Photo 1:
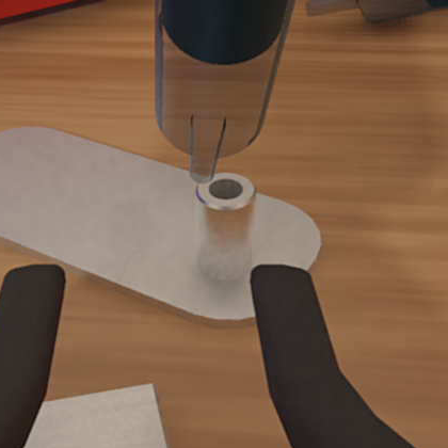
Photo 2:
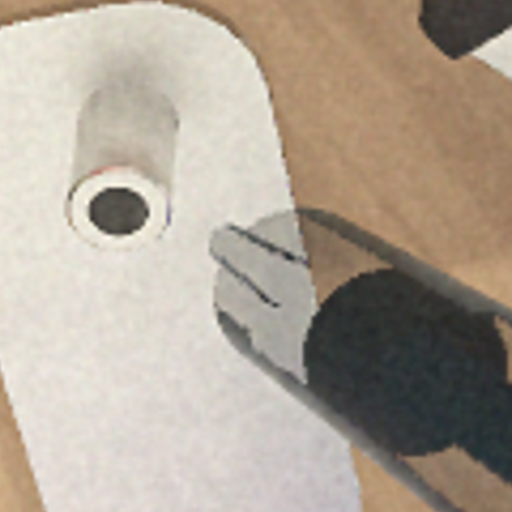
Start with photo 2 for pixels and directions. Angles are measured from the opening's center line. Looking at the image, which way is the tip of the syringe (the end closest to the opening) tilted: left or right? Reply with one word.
left
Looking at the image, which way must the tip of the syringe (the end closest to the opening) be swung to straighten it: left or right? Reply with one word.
right
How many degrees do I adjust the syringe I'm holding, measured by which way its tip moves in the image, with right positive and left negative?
17°
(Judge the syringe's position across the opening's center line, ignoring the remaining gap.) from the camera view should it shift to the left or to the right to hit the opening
to the left
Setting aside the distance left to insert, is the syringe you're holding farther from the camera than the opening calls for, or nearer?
Nearer
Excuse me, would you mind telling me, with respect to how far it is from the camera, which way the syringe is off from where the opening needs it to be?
Too near the camera
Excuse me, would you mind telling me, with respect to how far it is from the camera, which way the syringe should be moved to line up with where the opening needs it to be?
Farther from the camera
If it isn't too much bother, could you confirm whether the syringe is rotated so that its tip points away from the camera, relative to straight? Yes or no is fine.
Yes
